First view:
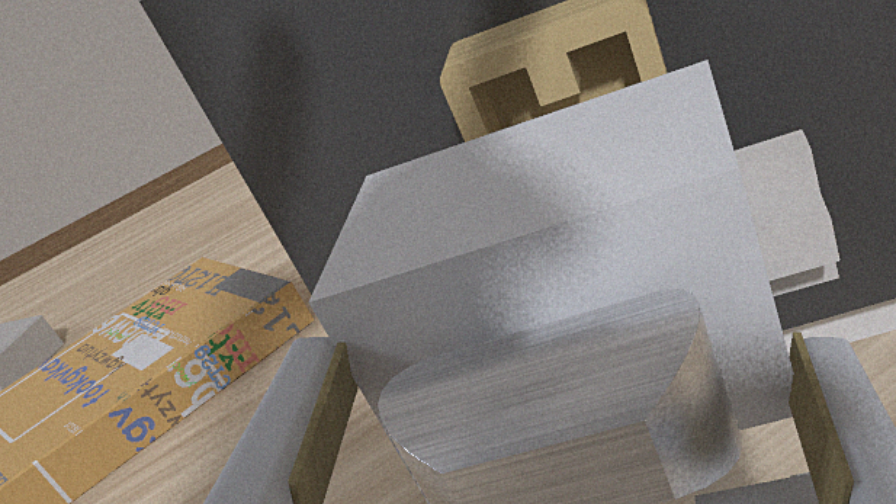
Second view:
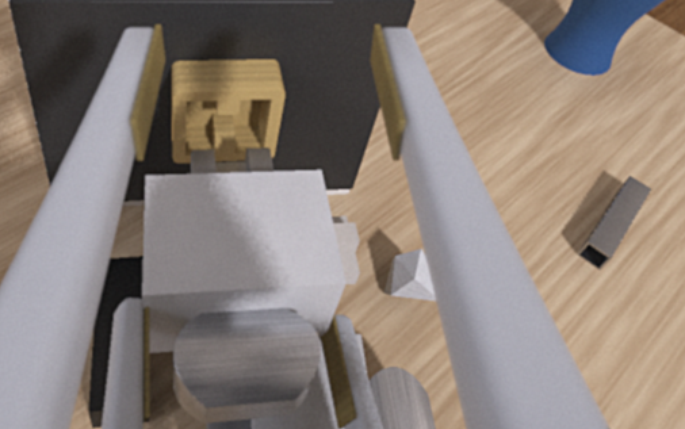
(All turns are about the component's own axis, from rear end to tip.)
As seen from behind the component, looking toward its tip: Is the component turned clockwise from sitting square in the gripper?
no
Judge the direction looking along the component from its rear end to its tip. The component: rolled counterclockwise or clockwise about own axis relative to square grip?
counterclockwise
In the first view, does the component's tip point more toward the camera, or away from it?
away
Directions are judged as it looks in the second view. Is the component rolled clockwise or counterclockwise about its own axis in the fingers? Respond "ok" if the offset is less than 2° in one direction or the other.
counterclockwise
